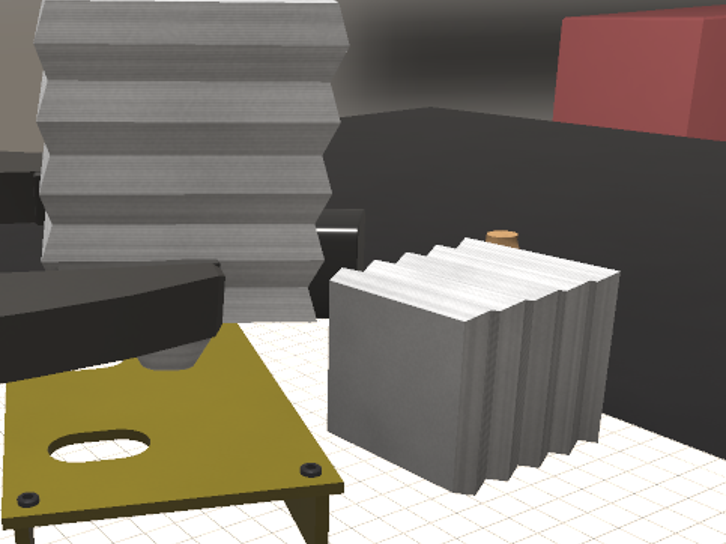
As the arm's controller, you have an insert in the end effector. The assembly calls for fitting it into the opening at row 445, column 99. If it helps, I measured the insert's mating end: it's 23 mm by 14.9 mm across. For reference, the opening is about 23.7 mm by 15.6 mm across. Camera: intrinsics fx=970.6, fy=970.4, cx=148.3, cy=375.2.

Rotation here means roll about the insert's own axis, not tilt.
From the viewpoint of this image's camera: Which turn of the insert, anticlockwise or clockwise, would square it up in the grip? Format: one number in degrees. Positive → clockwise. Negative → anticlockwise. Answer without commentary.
-6
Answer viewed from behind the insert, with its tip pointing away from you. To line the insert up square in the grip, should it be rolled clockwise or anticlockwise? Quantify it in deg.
Anticlockwise, 6°
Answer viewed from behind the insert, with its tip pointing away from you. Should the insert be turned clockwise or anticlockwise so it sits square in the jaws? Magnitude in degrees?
Anticlockwise, 6°
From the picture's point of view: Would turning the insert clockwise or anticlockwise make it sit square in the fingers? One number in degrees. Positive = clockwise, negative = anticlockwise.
-6
